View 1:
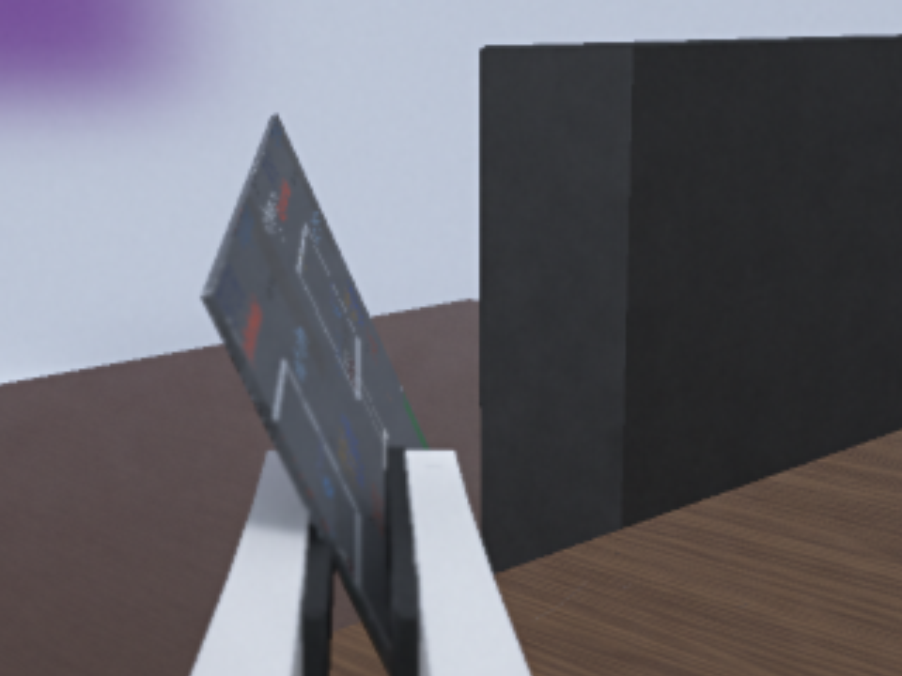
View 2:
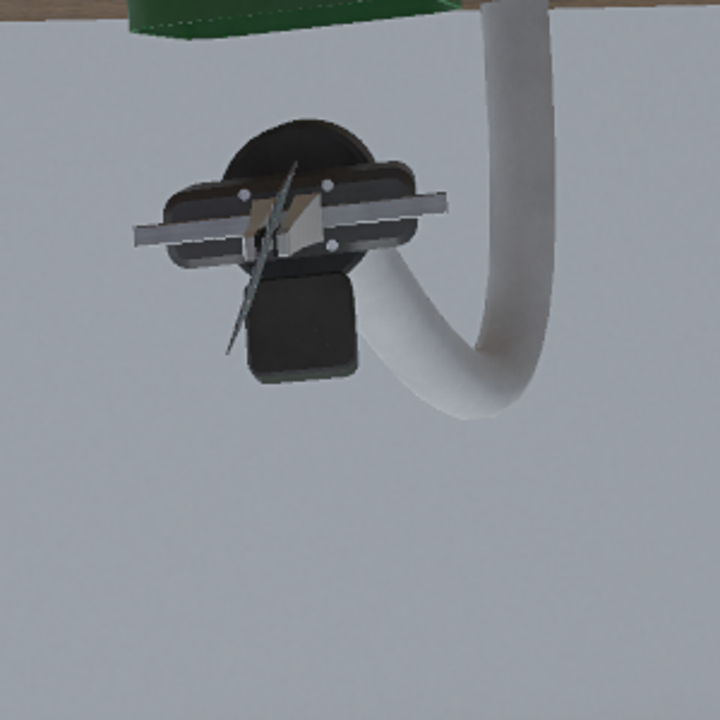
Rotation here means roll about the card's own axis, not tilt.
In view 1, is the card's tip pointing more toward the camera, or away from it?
Away

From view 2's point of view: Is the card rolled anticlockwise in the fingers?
No

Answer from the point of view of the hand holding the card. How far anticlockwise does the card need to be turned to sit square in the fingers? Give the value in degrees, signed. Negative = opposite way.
-24

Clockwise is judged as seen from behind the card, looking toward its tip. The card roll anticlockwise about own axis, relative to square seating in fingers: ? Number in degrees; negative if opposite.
+24

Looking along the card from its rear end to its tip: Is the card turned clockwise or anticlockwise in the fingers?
Anticlockwise
